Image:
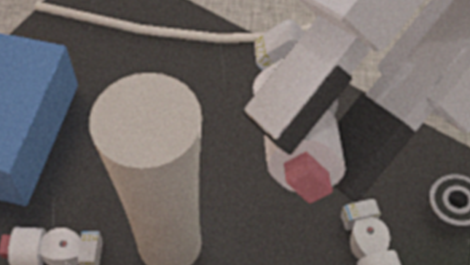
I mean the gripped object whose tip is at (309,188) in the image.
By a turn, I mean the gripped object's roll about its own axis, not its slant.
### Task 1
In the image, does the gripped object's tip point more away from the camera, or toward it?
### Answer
Toward
